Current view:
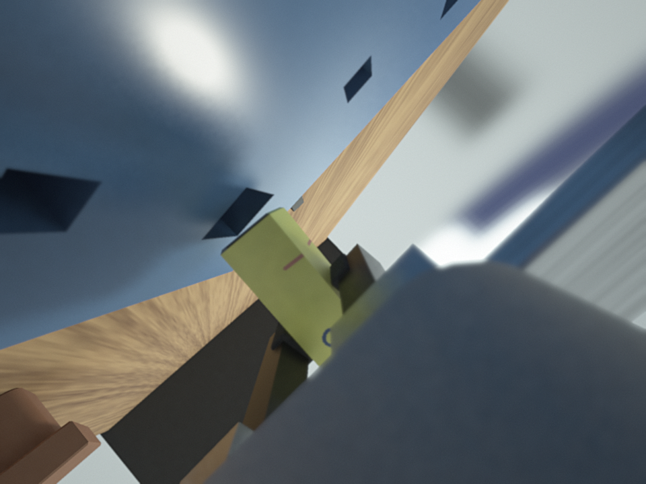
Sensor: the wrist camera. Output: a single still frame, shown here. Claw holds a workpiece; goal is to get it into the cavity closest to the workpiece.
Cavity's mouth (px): [241, 215]
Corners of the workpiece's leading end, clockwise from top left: [221, 250], [265, 213], [279, 207], [242, 237]
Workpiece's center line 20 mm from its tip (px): [292, 273]
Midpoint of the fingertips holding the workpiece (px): [322, 300]
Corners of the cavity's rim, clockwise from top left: [246, 187], [274, 194], [237, 236], [201, 240]
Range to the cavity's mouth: 9.3 cm
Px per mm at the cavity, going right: 3.1
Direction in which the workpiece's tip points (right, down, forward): [-0.62, -0.77, -0.13]

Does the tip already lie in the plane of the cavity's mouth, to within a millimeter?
No
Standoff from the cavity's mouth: 6 mm
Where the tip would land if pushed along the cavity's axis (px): [240, 213]

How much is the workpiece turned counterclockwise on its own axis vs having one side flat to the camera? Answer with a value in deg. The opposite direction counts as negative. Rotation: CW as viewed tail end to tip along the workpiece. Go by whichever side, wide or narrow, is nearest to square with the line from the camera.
+20

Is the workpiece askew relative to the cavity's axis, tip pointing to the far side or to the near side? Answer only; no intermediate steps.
Near side

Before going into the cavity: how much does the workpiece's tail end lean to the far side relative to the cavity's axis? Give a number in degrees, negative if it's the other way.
+14

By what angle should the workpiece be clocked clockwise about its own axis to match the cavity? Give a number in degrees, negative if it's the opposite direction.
0
